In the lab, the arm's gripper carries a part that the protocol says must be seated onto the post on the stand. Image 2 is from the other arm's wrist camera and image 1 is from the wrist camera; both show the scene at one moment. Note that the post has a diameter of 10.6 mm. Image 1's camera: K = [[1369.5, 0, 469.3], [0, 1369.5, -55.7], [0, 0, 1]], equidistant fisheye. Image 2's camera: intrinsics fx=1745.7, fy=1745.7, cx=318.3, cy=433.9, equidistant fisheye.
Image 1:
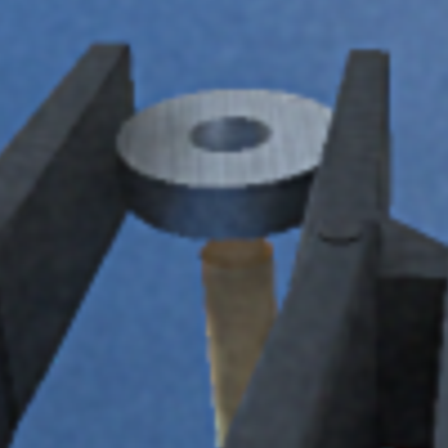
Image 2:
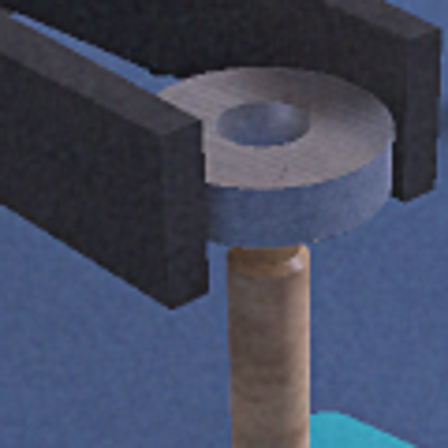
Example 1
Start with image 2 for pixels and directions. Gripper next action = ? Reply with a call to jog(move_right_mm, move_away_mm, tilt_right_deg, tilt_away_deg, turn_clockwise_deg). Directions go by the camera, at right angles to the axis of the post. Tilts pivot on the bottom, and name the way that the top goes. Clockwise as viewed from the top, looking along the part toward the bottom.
jog(0.4, -0.1, 0, 0, 0)
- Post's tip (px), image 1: [236, 243]
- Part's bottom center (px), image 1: [233, 186]
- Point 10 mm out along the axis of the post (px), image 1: [232, 182]
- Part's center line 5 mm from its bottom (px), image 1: [231, 154]
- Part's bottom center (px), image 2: [263, 181]
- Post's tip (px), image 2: [267, 247]
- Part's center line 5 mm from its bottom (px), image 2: [263, 146]
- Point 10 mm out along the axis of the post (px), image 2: [266, 178]
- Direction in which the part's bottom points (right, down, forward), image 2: [-0.01, 0.79, 0.62]
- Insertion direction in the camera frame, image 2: [0.00, 0.79, 0.62]
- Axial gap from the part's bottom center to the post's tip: 9.5 mm
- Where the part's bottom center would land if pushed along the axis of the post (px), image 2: [264, 246]
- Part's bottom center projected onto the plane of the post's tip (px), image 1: [237, 245]
